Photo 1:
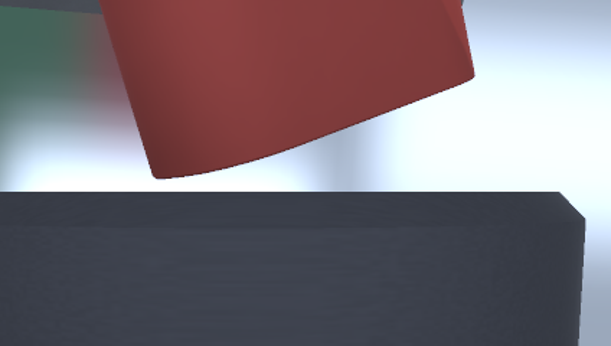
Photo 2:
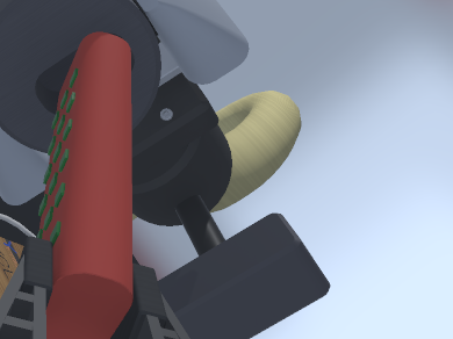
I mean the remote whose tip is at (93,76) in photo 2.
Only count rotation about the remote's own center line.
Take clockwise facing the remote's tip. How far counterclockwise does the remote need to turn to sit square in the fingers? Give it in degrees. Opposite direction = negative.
-2.8
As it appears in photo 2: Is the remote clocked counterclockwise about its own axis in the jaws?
No
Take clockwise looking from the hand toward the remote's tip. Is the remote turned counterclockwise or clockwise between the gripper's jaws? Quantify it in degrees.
Clockwise, 2.8 deg
